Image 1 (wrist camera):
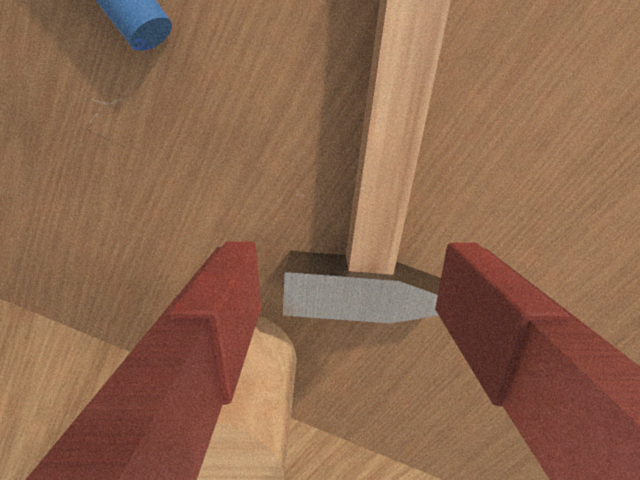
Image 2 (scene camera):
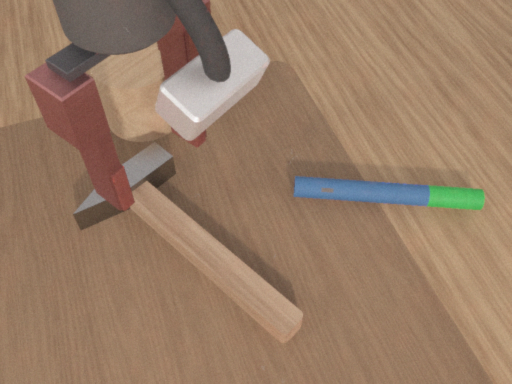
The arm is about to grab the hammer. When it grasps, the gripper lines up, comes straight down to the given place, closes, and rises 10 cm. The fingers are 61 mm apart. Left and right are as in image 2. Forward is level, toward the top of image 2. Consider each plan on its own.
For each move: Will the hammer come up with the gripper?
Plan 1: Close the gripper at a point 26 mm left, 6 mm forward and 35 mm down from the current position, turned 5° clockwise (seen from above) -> No.
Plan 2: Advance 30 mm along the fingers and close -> Yes.
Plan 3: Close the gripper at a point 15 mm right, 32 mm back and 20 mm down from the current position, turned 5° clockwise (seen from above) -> No.
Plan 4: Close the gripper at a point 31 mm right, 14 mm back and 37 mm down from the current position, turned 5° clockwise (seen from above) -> No.
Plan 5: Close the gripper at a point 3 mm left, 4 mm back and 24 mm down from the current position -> No.
